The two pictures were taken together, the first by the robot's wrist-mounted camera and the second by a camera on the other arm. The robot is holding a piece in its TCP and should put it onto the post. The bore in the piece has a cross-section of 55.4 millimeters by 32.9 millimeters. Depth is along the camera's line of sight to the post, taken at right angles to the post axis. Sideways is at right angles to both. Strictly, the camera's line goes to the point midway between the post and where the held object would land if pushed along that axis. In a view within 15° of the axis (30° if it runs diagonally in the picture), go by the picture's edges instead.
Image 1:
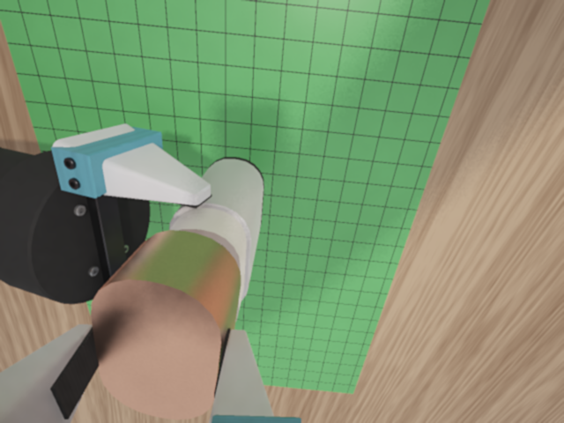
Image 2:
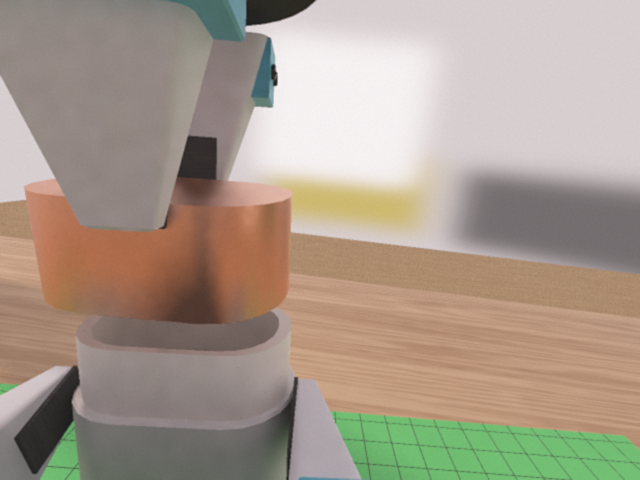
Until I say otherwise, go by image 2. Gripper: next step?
Tilt the piece's tail end 4° further from the camera, pivoting on its leading end. Turn it 4° anticlockwise, as seen from its tail end. Shift the piece 0.4 cm to the right. Then push it straight on.
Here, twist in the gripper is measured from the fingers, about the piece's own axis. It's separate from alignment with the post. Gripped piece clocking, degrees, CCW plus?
-7°
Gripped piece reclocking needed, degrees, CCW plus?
+7°
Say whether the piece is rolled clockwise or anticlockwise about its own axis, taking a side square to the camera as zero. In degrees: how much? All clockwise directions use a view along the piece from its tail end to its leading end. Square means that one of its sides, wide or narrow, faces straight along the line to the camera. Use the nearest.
Clockwise, 27°
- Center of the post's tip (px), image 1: (199, 287)
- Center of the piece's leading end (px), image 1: (188, 299)
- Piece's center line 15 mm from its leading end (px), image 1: (171, 331)
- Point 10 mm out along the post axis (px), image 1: (192, 304)
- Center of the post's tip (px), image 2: (190, 322)
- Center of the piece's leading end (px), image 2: (175, 284)
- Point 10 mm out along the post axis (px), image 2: (190, 287)
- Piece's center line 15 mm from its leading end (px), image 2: (172, 229)
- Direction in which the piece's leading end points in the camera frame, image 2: [-0.06, 0.96, 0.28]
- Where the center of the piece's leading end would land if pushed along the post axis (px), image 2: (176, 323)
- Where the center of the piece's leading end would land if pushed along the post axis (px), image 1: (196, 280)
